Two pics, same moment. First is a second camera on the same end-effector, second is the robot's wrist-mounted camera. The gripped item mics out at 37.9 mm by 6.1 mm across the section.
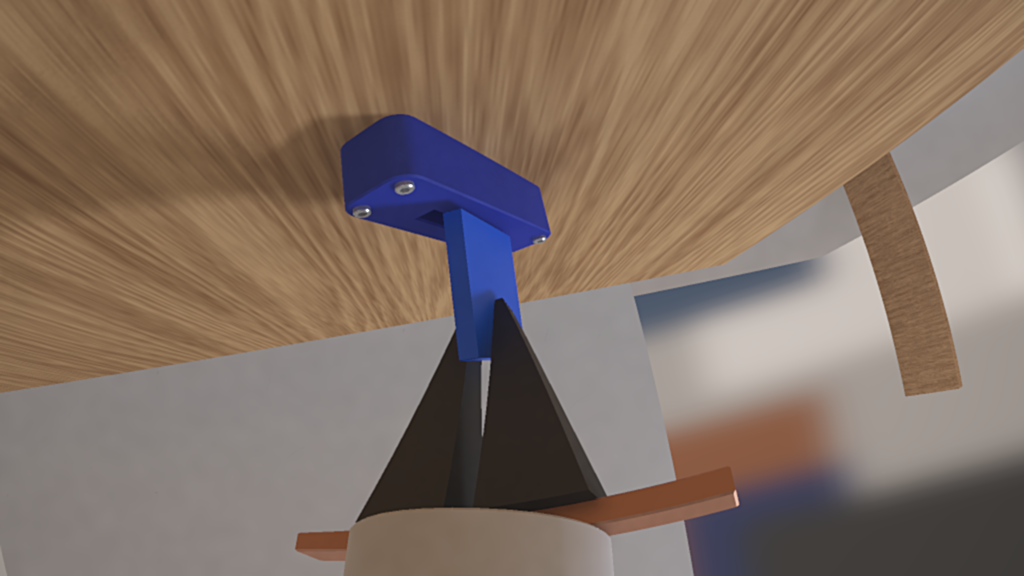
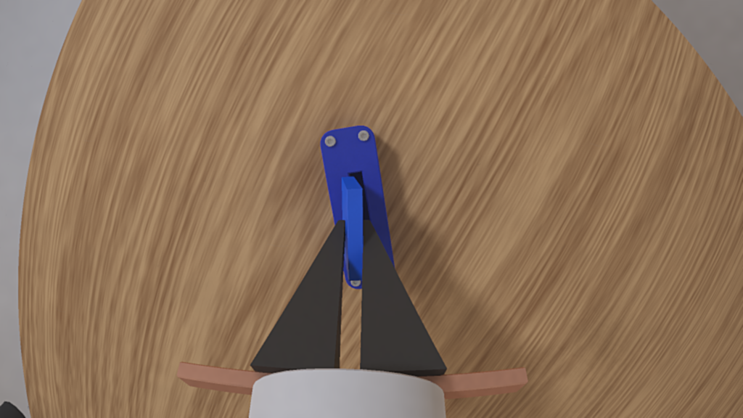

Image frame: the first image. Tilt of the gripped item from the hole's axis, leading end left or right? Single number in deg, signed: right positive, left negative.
4
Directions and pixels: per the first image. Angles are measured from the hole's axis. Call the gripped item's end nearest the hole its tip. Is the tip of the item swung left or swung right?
It's swung right.
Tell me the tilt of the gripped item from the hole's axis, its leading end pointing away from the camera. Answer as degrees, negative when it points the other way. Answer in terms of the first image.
-3
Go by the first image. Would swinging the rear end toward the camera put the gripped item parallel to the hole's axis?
yes
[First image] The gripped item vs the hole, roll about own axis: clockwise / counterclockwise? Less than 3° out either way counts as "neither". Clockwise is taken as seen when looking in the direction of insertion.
clockwise
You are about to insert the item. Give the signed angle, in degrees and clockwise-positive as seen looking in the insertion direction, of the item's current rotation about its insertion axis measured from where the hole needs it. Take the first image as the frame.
+9°
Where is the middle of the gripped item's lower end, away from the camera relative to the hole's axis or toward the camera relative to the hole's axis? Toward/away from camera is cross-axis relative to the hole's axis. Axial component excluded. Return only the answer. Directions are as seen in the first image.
toward
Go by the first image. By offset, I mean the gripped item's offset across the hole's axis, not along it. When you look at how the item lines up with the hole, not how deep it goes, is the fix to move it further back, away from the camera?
Yes
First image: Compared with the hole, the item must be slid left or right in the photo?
Left
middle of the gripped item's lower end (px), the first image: (479, 225)
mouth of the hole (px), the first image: (462, 227)
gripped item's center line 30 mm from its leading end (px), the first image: (490, 316)
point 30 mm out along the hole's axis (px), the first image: (479, 313)
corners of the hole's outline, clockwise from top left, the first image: (417, 218), (433, 210), (501, 234), (486, 240)
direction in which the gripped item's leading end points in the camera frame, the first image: [-0.13, -0.97, 0.18]
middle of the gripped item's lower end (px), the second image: (348, 213)
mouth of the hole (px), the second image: (361, 209)
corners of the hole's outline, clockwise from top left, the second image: (348, 173), (361, 171), (373, 243), (361, 245)
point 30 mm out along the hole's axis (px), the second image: (362, 224)
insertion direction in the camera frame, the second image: [-0.04, -0.22, 0.97]
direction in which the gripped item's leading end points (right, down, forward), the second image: [-0.13, -0.20, 0.97]
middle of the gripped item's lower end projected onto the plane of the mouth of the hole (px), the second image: (348, 212)
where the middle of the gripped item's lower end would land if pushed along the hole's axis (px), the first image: (478, 219)
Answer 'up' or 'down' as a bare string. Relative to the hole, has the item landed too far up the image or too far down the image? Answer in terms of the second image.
down
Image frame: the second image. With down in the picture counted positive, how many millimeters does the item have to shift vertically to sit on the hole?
-2 mm
